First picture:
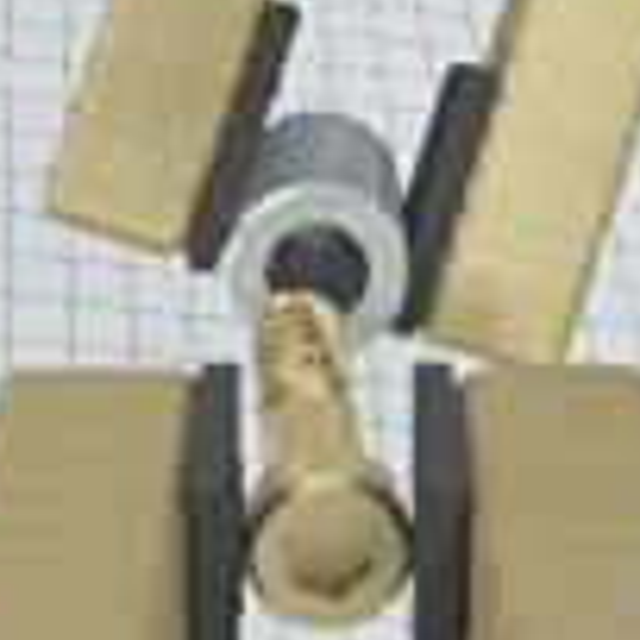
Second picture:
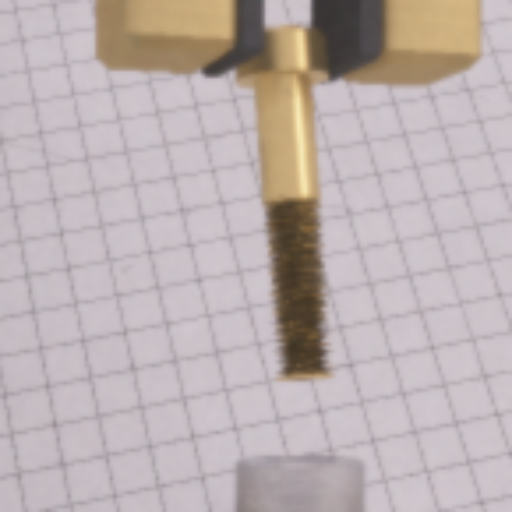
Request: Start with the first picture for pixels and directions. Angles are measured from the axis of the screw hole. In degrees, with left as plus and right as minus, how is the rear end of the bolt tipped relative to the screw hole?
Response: -3°
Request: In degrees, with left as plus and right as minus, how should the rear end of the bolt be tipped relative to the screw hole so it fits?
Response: +3°
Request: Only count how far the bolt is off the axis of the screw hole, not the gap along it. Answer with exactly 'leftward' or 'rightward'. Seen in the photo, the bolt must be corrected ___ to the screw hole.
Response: rightward
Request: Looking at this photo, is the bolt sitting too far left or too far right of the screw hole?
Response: It's sitting too far left.
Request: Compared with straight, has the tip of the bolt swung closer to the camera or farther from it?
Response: closer
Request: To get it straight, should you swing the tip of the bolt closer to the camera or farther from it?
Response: farther
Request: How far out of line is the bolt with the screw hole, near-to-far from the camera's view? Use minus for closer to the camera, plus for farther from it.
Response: +1.9 mm
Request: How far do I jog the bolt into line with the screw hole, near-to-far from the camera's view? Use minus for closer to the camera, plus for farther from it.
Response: -1.9 mm
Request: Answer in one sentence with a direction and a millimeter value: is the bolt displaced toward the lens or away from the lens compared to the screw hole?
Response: It is displaced 1.9 mm away from the lens.
